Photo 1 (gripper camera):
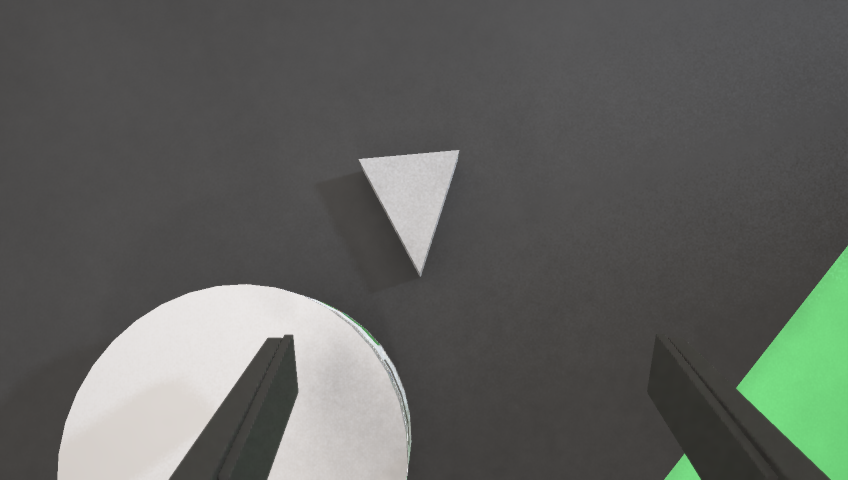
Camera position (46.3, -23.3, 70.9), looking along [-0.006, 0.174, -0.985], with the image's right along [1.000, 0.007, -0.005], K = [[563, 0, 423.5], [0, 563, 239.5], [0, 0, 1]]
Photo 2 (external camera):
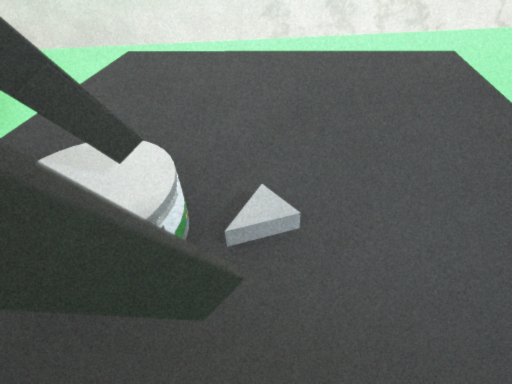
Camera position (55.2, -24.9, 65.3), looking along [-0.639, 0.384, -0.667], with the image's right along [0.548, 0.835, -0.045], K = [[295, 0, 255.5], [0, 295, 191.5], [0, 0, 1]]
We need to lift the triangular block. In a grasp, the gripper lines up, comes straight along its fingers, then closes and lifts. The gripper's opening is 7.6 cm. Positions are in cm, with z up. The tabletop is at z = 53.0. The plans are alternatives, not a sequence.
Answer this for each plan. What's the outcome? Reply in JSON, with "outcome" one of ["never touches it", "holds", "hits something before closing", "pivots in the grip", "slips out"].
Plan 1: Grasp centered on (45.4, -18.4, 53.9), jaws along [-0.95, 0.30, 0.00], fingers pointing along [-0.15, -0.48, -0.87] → {"outcome": "holds"}
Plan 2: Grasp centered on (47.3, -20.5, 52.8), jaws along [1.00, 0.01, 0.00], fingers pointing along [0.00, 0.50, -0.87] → {"outcome": "hits something before closing"}
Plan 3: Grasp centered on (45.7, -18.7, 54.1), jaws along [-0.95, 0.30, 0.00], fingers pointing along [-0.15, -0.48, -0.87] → {"outcome": "holds"}
